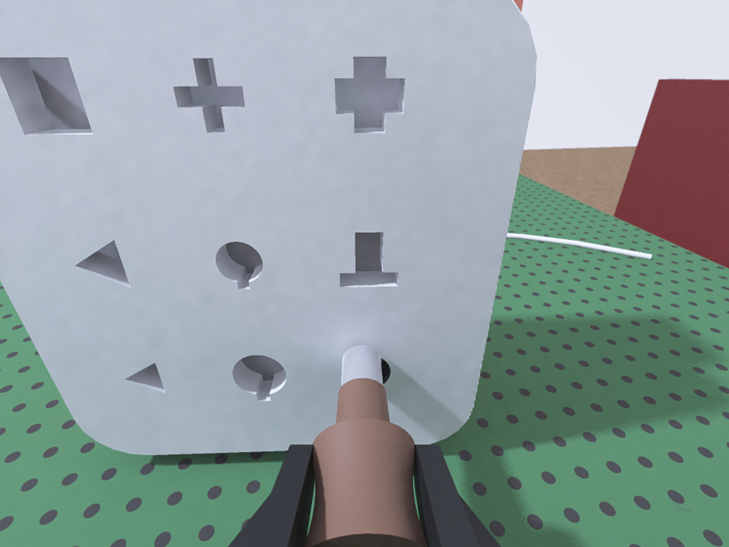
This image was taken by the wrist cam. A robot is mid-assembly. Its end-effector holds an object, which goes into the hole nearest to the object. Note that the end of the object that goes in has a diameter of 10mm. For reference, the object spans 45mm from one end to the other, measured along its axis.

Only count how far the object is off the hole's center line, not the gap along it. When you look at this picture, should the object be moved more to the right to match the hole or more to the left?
right
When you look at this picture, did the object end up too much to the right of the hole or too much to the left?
left
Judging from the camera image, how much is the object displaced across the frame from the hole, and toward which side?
1.6 mm toward the left
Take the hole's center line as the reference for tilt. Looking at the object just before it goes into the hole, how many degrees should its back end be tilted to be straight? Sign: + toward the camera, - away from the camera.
+4°
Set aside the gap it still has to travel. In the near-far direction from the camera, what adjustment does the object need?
Move it farther from the camera.
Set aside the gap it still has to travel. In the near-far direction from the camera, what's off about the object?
It's too near the camera.
